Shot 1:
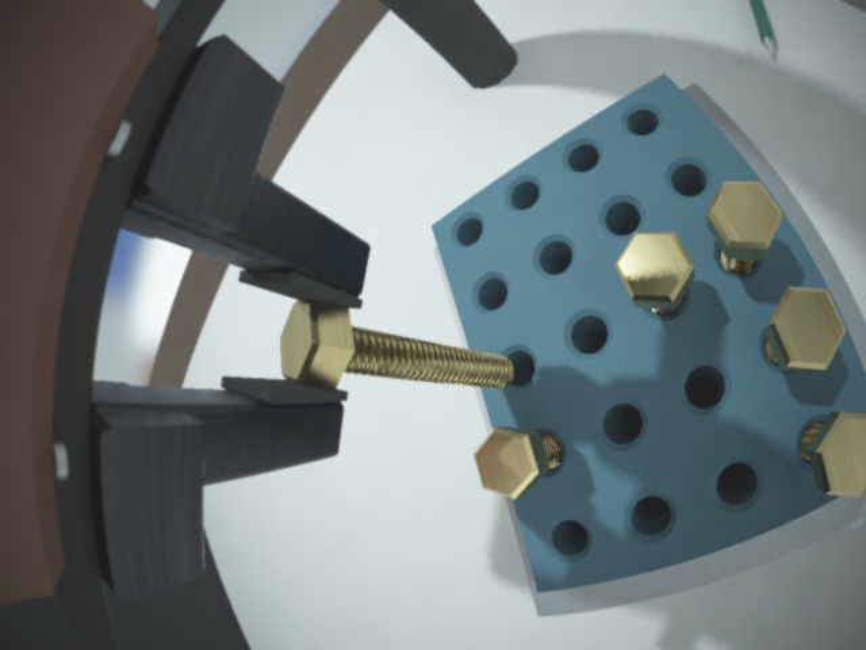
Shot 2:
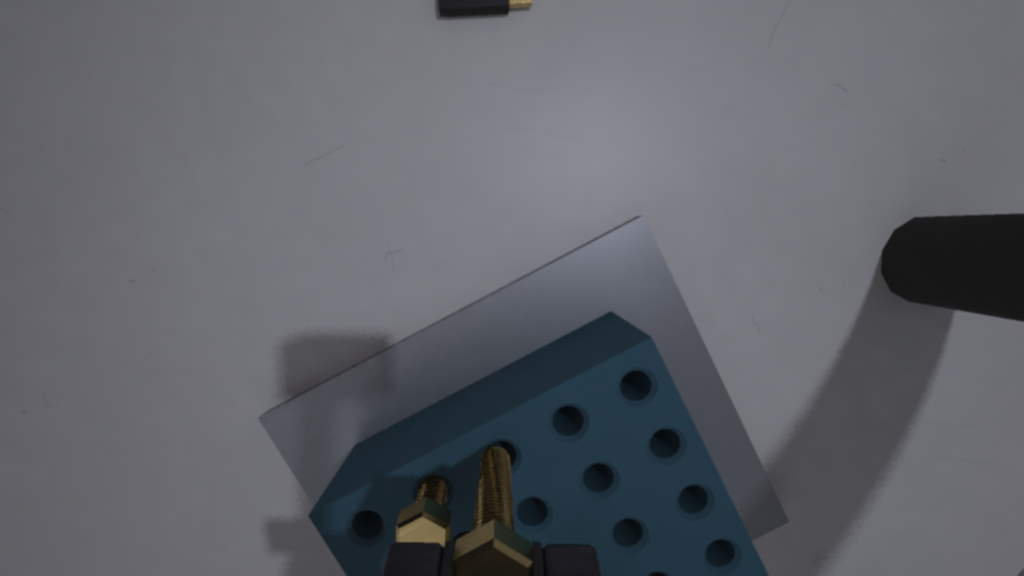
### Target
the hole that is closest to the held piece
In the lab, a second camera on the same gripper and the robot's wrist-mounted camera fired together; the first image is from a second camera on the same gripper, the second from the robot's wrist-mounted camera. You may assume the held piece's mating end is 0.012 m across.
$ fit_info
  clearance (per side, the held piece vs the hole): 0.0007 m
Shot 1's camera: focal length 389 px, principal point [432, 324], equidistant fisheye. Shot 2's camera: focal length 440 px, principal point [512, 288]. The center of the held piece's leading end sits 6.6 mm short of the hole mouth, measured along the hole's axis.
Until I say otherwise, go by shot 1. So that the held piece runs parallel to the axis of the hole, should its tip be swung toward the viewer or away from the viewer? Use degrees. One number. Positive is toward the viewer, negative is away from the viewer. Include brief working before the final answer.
Tip at [500, 372]
50 mm back along its center line: [386, 355]
If it were straight, that would be at [403, 354]
The difference has a component of 17.2 px away from the viewer
At about 2.78 px/mm, that's 17.2 / 2.78 = 6.2 mm
Its back end leans asin(6.2 / 50) = 7° that way, so its tip points toward the viewer
Final answer: -7
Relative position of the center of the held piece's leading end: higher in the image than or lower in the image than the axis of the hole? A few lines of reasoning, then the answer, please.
Tip at [500, 372], hole at [515, 368]
Gap along the axis ≈ 6.6 mm
Pushed straight in, it lands at [509, 373]
Its miss has a component of 6.7 px toward the bottom of the picture
Scale that way ≈ 2.75 px/mm
Offset = 6.7 / 2.75 = 2.4 mm
Final answer: Lower
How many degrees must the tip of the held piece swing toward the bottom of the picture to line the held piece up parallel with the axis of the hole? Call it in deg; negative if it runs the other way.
1
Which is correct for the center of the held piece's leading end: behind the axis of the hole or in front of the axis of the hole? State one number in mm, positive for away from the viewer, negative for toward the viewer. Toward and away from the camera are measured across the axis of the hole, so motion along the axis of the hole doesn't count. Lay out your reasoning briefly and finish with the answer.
Shot 1: tip at [500, 372], hole at [515, 368]
Shot 2: tip at [495, 460], hole at [500, 458]
Let g be the gap along the axis, d the offset away from shot 1's camera, and s the offset downward in shot 1
s ≈ 2.4 mm
In shot 1 it looks 5.1 mm out along the axis: 0.45 g + 0.89 d - 0.02 s = 5.1
In shot 2 it looks 0.8 mm out along the axis: 0.47 g - 0.88 d - 0.09 s = 0.8
Solving: g = 6.7 mm, d = 2.4 mm
Final answer: 2.4
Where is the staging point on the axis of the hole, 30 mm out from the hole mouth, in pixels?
[471, 359]
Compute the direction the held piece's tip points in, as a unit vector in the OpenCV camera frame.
[0.71, 0.17, 0.68]
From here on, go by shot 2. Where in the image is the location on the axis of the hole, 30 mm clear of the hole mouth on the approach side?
[502, 500]
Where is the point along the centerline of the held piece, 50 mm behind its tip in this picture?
[493, 526]
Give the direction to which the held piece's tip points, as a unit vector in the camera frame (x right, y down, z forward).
[-0.03, 0.01, 1.00]
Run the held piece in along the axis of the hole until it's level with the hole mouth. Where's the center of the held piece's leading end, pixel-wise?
[495, 452]
